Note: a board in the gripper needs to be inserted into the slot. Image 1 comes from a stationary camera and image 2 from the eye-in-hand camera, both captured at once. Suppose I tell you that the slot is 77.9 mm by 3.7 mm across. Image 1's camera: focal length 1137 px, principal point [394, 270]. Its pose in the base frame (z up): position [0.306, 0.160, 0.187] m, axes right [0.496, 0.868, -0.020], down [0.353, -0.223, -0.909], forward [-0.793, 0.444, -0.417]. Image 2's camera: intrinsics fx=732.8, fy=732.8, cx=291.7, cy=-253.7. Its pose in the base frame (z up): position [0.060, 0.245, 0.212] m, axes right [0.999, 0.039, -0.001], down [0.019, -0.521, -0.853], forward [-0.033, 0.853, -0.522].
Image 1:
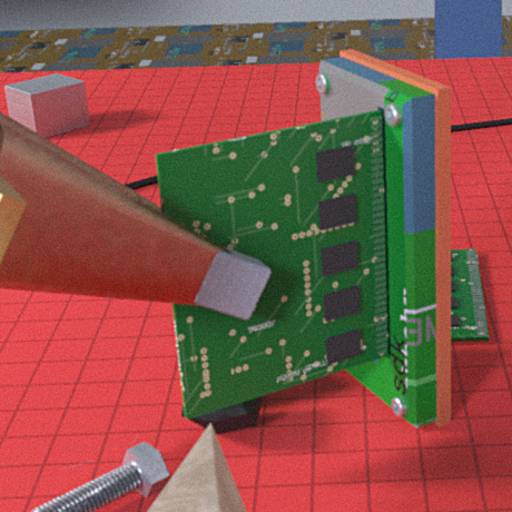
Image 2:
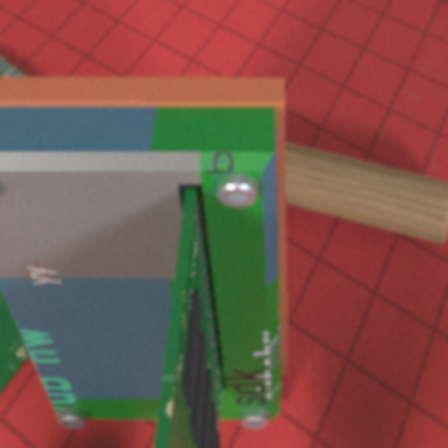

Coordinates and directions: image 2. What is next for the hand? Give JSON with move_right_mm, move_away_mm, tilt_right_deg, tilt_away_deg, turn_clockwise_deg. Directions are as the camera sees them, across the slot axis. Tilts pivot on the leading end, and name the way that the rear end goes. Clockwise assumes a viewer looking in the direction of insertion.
{"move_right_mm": -0.1, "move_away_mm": 0.3, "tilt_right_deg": 0, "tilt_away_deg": 0, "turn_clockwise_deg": 0}
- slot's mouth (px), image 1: [384, 239]
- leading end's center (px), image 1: [384, 238]
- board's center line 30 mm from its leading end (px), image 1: [290, 262]
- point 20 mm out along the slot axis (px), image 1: [323, 255]
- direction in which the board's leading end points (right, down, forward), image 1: [0.85, -0.24, 0.47]
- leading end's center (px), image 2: [206, 302]
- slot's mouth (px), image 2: [205, 302]
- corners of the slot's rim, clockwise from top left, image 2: [177, 184], [202, 184], [226, 389], [208, 389]
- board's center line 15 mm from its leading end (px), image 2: [196, 412]
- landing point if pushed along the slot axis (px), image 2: [206, 301]
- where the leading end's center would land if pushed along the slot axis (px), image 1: [384, 238]

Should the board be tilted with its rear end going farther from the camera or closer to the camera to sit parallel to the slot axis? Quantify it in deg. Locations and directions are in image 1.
0°
